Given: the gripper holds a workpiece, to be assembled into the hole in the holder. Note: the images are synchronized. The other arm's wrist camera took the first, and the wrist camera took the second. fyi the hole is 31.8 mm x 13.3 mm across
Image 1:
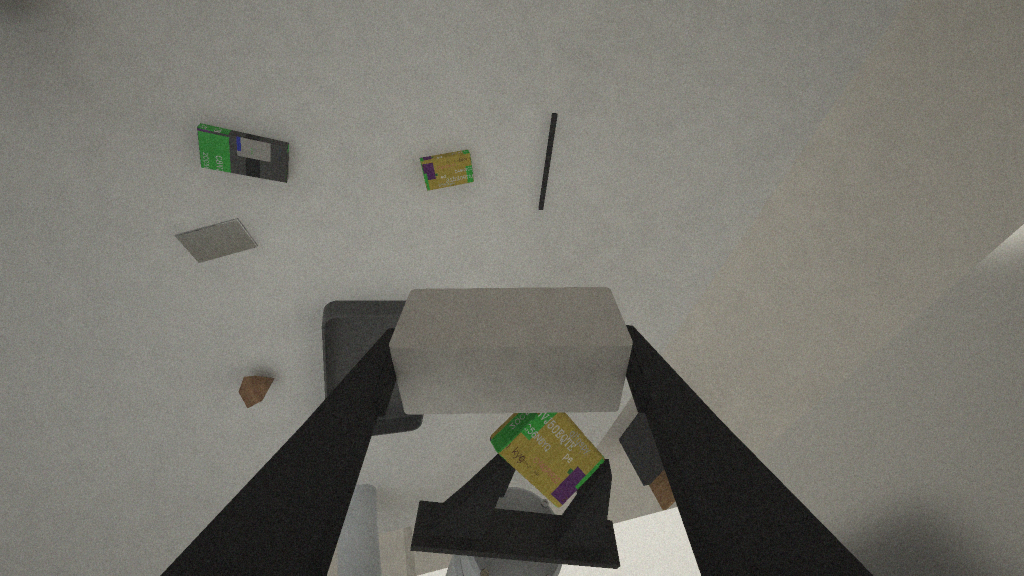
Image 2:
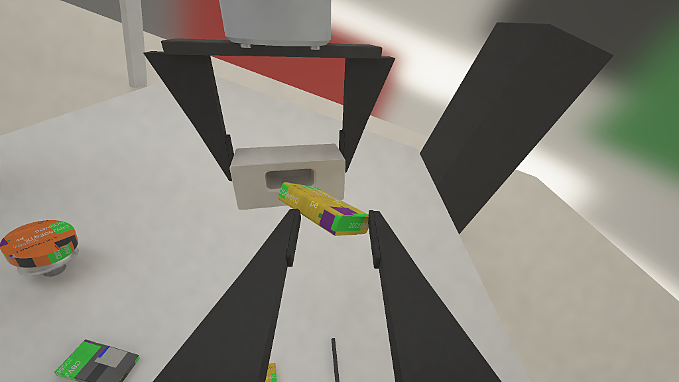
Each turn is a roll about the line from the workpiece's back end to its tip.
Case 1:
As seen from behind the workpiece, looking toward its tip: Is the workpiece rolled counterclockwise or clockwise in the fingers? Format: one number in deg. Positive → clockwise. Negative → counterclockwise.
26.9
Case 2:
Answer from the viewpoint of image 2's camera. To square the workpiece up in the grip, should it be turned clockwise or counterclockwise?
Counterclockwise
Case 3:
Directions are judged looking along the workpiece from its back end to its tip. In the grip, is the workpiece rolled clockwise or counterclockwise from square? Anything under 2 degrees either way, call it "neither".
Clockwise
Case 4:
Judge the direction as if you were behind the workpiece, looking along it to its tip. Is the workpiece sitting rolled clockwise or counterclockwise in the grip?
Clockwise
